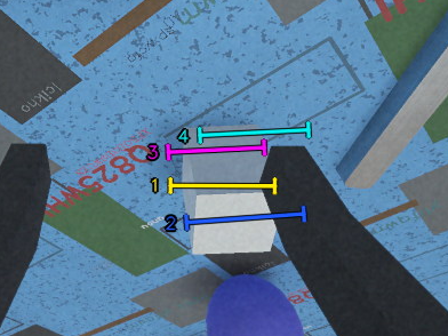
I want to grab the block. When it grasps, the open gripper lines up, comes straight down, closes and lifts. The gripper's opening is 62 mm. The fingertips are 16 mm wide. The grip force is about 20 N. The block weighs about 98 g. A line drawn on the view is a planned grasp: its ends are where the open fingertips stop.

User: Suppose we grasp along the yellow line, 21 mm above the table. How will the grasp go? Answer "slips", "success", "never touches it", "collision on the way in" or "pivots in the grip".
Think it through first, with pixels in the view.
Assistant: Open fingertips: [170, 185] and [274, 186]
Way in: clear.
The fingers overlap it by 25 mm from their tips.
Width at the pads: 44 mm
Once gripped, the pads press on it head-on.
Weight: about 98 g
Center of mass: [225, 187], 1 mm horizontally from the middle of where it's gripped
The pads can hold that.
Answer: success
